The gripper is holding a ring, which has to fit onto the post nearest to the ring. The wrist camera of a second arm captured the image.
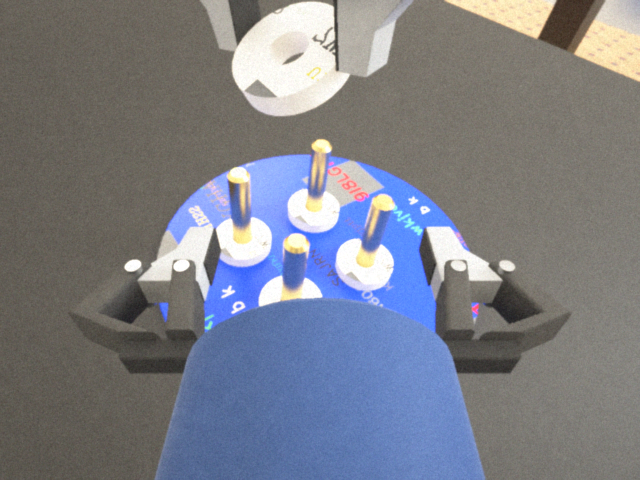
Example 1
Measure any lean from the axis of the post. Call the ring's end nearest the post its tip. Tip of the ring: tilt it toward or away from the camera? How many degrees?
Toward, 18.7°
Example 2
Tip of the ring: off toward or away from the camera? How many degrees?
Away, 18.7°
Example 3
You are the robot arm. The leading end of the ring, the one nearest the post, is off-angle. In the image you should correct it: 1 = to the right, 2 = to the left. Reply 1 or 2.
2
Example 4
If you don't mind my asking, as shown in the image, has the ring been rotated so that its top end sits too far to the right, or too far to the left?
Its top end sits 23.2° too far to the left.
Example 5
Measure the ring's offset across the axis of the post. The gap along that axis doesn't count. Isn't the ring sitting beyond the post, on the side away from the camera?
No
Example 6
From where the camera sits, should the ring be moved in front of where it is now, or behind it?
behind
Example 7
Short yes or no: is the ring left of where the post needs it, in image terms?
Yes
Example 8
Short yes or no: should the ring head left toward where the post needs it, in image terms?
No
